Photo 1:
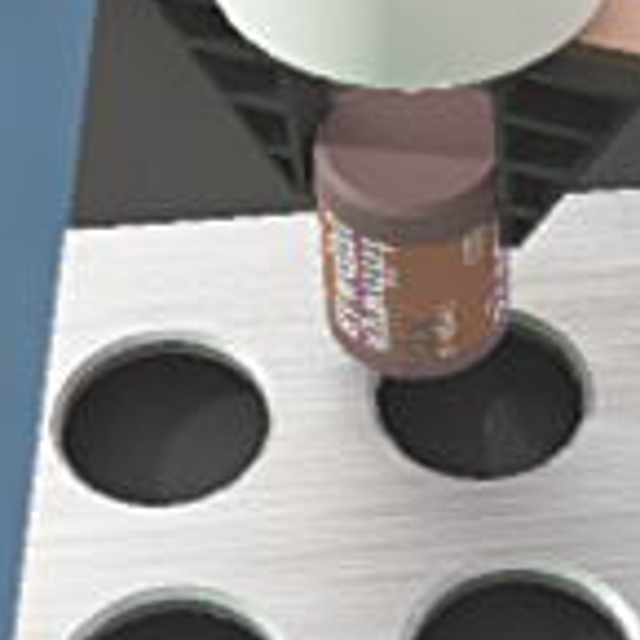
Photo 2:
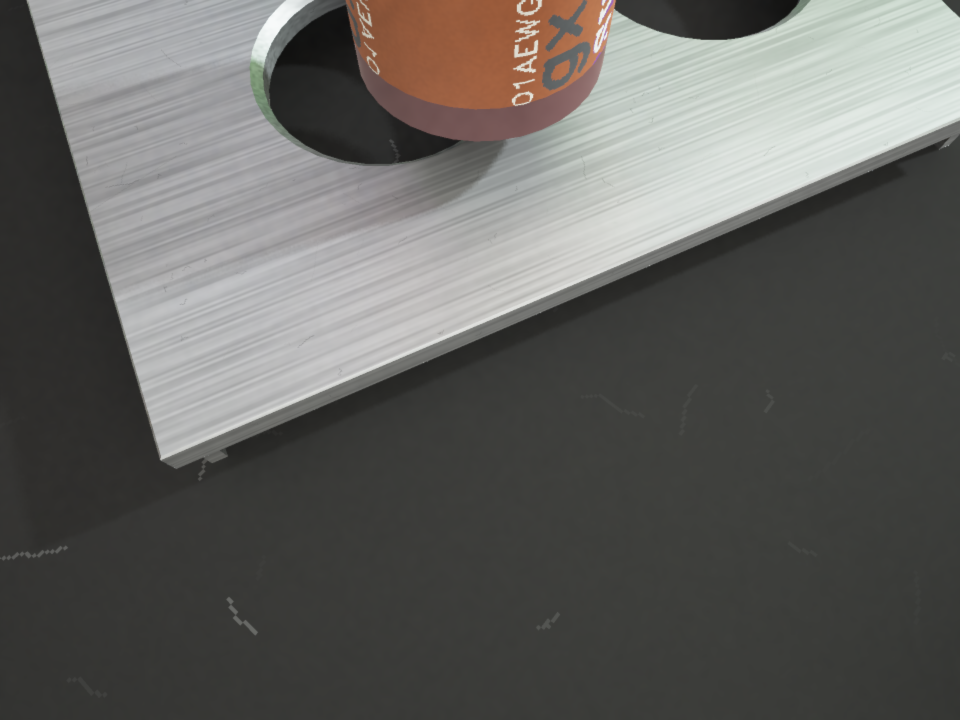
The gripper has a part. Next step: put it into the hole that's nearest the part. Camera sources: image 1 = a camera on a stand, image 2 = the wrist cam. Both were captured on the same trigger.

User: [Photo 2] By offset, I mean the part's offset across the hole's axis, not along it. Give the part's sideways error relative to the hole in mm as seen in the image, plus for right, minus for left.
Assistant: +18 mm

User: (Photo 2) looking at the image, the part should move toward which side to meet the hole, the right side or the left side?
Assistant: the left side

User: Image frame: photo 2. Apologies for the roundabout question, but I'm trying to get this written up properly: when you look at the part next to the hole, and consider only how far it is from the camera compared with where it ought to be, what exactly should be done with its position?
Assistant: Move it farther from the camera

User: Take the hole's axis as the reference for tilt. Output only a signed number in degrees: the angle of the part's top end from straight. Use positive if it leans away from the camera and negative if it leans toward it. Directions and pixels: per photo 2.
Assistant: 3

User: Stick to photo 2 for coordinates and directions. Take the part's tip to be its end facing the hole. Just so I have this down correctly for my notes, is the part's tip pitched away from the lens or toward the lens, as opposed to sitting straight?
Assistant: Toward

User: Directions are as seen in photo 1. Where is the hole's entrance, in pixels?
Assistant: (480, 390)

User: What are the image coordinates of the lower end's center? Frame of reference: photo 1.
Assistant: (417, 309)

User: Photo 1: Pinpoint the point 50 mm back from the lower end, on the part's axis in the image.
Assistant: (412, 165)

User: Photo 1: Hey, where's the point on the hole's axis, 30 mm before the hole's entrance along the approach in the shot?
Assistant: (482, 302)

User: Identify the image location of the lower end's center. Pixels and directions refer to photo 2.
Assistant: (480, 57)

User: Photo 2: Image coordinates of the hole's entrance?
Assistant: (383, 57)

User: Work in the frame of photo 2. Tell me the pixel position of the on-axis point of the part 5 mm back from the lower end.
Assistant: (480, 33)

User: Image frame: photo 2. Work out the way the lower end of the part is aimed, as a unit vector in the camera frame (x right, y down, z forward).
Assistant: [0.00, 0.43, 0.90]

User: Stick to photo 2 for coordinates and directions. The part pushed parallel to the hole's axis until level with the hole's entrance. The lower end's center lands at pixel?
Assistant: (480, 97)

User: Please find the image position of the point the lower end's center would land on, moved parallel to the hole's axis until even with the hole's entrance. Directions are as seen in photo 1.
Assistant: (417, 337)
